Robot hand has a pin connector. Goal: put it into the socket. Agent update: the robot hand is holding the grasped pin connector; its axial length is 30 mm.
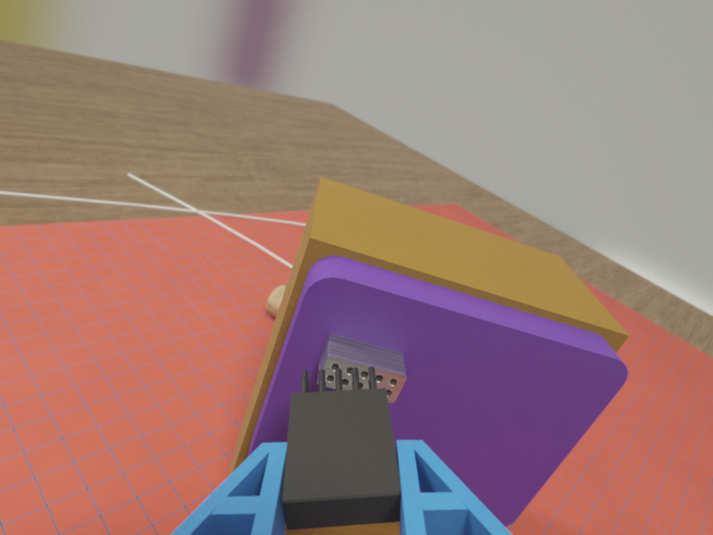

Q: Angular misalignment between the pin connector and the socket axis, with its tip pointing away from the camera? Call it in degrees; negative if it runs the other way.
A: -3.3
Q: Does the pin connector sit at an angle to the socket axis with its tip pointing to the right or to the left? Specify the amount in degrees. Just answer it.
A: left, 2.5°
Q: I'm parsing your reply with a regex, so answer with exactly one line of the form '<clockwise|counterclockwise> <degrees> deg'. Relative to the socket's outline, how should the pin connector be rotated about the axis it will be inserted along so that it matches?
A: clockwise 20.1 deg
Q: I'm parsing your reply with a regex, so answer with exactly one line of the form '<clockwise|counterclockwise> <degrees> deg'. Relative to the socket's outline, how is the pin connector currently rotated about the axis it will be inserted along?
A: counterclockwise 20.1 deg
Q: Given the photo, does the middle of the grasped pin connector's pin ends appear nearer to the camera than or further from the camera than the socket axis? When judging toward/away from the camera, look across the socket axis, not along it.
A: nearer
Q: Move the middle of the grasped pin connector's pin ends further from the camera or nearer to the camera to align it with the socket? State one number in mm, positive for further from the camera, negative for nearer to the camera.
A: 5.2
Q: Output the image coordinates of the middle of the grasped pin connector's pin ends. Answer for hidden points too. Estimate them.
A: [338, 376]
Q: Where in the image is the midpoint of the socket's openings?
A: [362, 380]
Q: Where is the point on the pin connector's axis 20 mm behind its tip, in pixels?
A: [341, 457]
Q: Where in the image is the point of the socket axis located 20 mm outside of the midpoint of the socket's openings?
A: [364, 452]
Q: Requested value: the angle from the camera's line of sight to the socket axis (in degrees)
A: 41.8°
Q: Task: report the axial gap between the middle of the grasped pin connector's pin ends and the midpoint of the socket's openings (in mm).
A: 4.5 mm
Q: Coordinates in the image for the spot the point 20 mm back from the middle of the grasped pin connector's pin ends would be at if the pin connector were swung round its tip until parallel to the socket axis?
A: [336, 453]
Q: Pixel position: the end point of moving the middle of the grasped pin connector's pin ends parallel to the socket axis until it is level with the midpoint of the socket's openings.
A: [339, 362]
